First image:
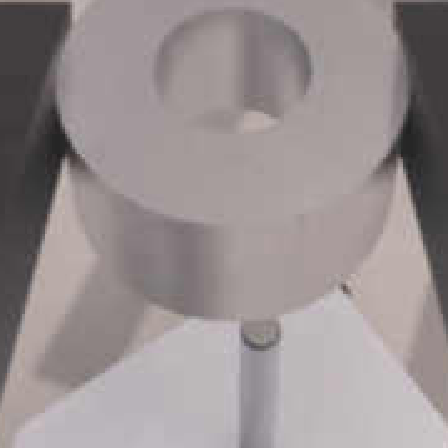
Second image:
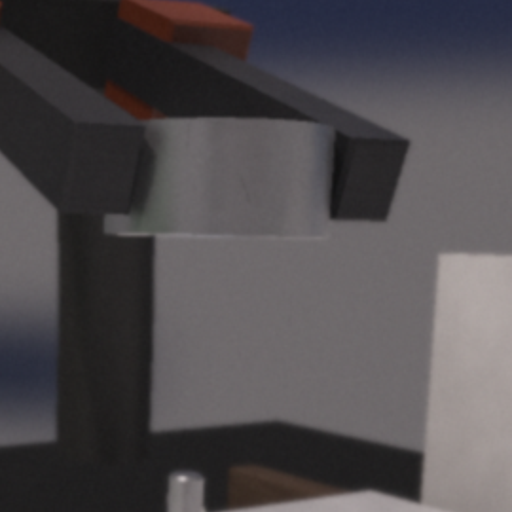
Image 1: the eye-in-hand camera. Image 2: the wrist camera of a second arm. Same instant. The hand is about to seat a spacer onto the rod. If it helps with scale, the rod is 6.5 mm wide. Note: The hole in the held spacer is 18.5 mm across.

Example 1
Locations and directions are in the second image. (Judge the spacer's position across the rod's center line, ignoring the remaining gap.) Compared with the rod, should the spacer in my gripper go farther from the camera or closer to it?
It should go closer to the camera.
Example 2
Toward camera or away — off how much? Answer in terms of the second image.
3 mm away from the camera.
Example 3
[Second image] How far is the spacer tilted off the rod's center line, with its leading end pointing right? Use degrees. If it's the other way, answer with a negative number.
0
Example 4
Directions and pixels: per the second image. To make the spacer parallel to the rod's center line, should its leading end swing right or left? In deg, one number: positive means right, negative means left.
0
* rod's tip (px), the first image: (260, 328)
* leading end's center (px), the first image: (232, 166)
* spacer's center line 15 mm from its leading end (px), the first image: (232, 92)
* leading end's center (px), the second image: (214, 236)
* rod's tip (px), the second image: (186, 474)
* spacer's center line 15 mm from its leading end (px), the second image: (218, 155)
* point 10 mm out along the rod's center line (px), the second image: (188, 422)
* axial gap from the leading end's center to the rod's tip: 45 mm
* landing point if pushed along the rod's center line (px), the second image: (203, 471)
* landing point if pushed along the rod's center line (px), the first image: (232, 337)
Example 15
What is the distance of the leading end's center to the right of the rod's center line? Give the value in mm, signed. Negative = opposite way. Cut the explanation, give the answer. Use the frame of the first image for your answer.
-4
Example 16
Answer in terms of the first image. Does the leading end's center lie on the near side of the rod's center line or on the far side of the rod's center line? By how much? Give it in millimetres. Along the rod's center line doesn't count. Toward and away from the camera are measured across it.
near side, 2 mm
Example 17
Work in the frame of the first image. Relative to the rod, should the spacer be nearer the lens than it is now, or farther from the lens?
Farther
